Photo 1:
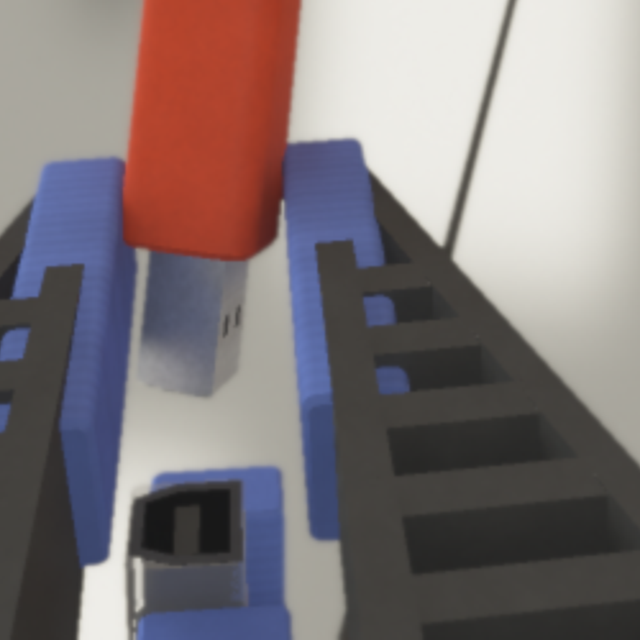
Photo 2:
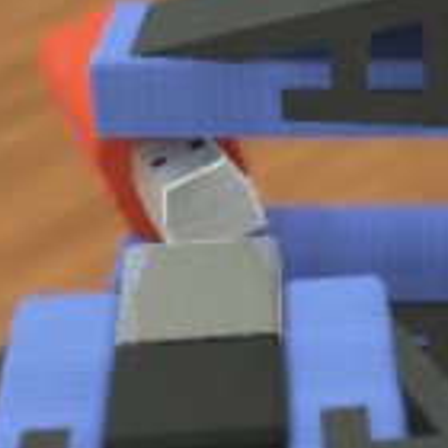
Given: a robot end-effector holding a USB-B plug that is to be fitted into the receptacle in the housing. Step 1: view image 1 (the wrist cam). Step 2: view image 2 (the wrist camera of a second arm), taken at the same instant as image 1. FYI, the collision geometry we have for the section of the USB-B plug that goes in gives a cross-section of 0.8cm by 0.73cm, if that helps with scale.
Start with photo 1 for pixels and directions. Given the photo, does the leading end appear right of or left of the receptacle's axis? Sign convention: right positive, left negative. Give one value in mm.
0.3

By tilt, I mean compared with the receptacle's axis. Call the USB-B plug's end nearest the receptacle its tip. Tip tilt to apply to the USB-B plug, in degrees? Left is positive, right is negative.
-8°

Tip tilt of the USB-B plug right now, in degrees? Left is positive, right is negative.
+8°

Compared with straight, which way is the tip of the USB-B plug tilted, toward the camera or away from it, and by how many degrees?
Toward the camera, 16°

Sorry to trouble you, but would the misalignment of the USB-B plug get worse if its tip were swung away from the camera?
No

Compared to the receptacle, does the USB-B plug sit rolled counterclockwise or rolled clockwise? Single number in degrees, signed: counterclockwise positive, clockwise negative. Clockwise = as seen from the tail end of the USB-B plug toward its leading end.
-17

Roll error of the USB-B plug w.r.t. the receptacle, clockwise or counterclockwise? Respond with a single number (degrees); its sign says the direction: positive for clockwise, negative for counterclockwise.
17
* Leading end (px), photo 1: [185, 380]
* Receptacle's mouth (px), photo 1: [186, 522]
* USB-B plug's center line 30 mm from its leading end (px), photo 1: [220, 40]
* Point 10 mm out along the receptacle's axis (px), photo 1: [183, 425]
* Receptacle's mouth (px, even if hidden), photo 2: [206, 301]
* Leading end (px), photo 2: [210, 211]
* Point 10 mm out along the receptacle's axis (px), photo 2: [208, 235]
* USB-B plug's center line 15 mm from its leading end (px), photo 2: [167, 155]
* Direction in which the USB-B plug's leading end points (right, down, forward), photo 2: [0.38, 0.20, -0.90]
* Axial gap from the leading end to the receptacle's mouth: 14.6 mm
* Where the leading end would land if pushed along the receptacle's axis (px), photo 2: [206, 304]
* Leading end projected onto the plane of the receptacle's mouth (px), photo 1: [189, 522]
